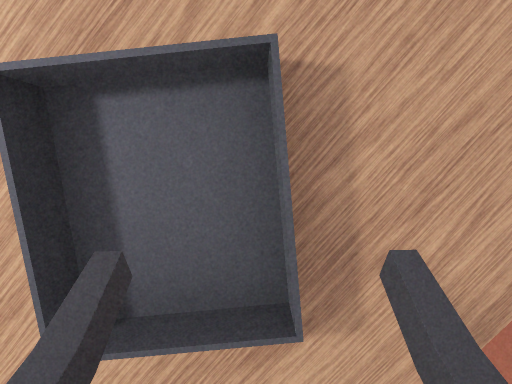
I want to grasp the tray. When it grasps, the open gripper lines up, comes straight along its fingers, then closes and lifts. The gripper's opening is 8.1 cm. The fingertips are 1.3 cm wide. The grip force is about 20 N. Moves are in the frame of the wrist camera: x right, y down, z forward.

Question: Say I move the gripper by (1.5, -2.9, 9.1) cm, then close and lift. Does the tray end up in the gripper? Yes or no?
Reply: Yes

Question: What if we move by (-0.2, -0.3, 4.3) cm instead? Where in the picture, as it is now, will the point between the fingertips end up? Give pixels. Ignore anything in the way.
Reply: (252, 234)

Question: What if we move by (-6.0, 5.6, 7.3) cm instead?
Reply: (148, 332)
